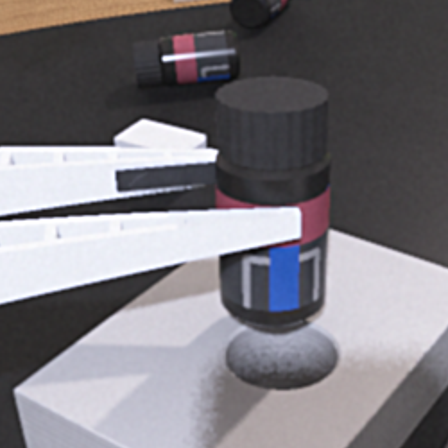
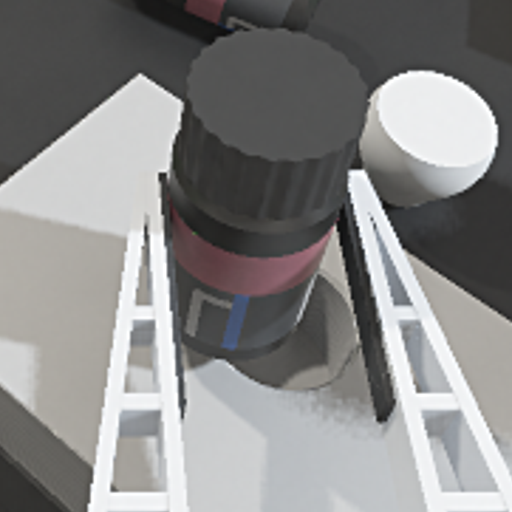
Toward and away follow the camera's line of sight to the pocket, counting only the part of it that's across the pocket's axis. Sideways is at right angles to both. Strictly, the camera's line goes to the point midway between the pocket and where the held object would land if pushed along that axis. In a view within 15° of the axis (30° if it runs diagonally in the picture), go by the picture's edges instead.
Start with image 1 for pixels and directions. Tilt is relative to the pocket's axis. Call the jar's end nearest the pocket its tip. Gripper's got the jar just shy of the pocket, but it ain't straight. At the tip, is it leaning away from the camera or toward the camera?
Toward

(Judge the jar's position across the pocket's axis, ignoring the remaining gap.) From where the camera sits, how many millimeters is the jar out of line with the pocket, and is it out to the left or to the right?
2 mm, to the left

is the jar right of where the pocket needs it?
no

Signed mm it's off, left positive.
2 mm

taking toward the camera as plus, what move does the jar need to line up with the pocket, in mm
+10 mm

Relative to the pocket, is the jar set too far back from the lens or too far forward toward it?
Too far back from the lens, 10 mm.

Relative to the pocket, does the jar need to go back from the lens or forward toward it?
Forward toward the lens, 10 mm.
